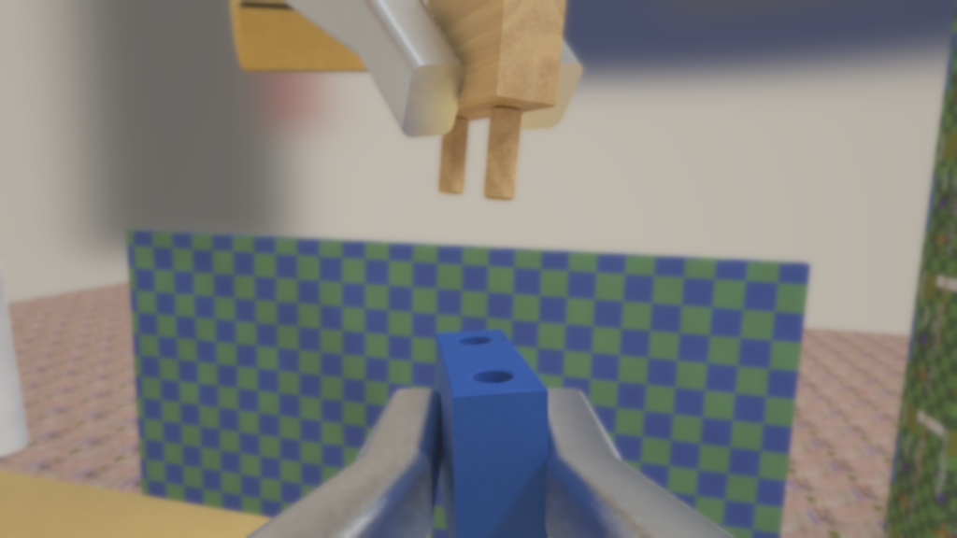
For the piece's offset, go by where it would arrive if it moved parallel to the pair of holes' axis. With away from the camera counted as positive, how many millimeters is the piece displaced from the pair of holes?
9.8 mm
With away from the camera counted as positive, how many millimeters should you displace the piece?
-9.8 mm
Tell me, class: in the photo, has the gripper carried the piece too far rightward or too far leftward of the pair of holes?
It has carried it too far leftward.
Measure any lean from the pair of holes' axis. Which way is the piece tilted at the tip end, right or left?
Left
